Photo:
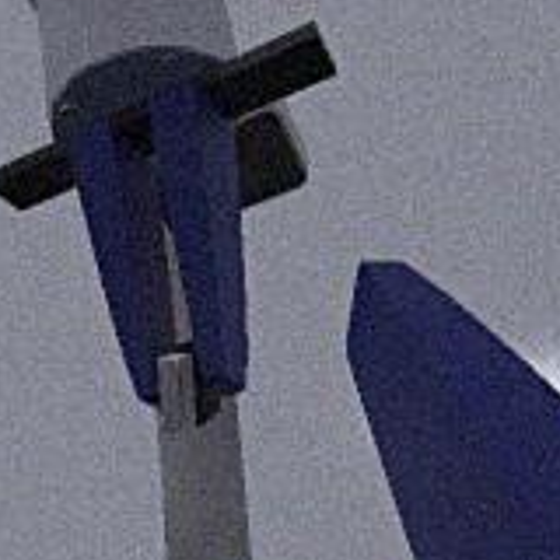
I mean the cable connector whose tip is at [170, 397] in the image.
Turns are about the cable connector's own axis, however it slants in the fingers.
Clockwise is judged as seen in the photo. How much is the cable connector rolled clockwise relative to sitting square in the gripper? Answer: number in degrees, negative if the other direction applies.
+15.6
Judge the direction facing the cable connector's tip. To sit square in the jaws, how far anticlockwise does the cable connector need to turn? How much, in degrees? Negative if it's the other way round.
+15.6
